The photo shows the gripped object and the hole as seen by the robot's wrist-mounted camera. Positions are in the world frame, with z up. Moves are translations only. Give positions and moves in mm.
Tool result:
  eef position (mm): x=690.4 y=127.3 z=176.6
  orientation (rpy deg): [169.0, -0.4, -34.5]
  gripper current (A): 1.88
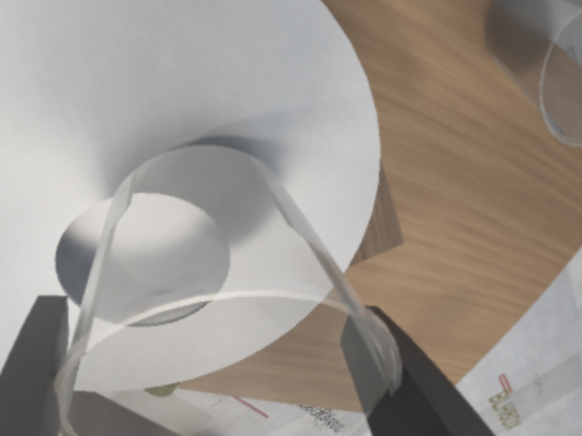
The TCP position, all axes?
x=690.4 y=127.3 z=176.6
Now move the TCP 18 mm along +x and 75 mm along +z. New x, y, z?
x=708.4 y=127.3 z=251.6
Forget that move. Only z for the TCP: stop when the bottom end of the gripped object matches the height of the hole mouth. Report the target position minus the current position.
x=0.0 y=0.0 z=-8.3
